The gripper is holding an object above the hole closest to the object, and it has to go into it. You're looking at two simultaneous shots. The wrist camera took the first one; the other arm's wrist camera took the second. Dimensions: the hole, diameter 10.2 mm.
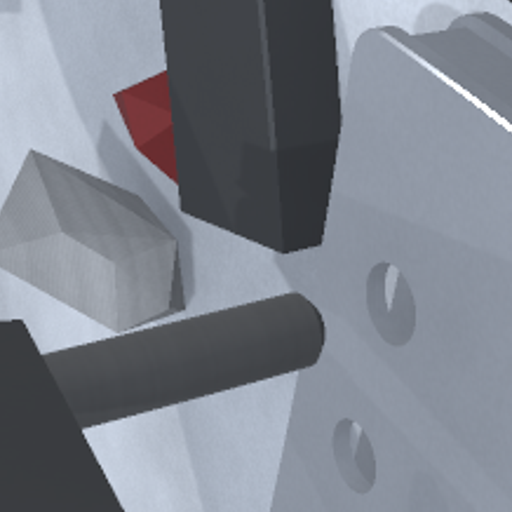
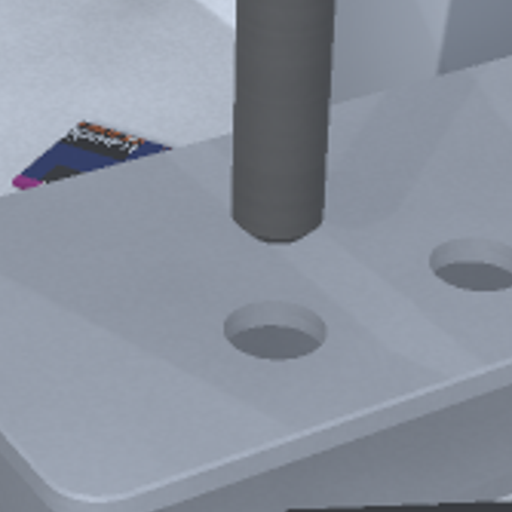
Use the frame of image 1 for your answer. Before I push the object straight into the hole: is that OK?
Yes. It's lined up and straight, so slide it straight in.
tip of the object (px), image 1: [312, 326]
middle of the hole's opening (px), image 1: [390, 304]
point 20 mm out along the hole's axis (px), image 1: [247, 343]
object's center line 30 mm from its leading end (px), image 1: [74, 388]
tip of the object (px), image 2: [276, 228]
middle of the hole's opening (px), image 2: [275, 329]
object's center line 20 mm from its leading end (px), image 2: [284, 34]
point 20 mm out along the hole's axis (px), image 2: [282, 149]
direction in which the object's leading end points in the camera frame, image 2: [-0.07, 0.74, 0.67]
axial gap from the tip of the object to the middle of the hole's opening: 11.4 mm
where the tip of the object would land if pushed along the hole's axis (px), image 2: [273, 329]
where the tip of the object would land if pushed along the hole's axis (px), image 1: [391, 304]
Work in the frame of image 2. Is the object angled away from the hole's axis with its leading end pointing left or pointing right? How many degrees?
left, 0.1°
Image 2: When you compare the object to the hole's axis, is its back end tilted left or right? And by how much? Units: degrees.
right, 0.1°
